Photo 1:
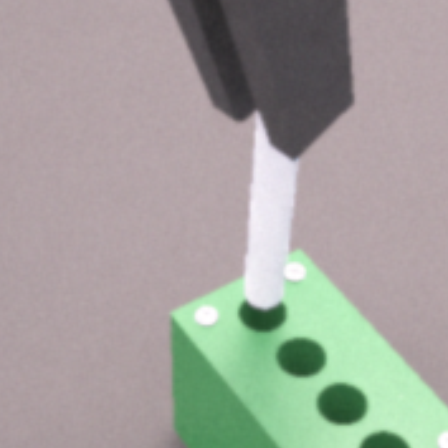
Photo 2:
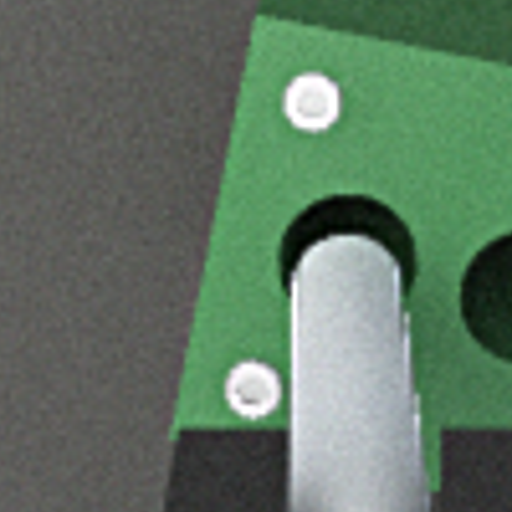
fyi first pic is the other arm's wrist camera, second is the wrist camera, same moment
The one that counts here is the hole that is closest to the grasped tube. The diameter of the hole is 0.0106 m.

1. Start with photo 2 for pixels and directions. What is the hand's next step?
It's lined up and straight, so guide it straight in.
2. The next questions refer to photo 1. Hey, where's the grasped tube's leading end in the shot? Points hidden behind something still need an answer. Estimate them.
(263, 294)
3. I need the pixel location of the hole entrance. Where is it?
(262, 312)
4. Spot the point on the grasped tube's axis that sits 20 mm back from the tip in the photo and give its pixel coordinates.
(269, 230)
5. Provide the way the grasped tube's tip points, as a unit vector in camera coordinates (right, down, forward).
[-0.08, 0.63, 0.77]
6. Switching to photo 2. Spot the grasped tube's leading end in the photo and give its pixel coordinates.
(346, 284)
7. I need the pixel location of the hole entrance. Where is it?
(347, 261)
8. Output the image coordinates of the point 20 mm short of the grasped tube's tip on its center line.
(351, 367)
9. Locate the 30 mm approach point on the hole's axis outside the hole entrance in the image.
(344, 384)
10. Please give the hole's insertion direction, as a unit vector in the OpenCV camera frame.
[-0.02, -0.13, 0.99]
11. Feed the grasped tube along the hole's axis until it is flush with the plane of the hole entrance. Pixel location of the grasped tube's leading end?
(347, 262)
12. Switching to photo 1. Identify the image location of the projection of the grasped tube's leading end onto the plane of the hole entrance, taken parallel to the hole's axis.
(262, 313)
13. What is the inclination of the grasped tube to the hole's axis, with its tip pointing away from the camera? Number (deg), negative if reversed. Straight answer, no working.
1
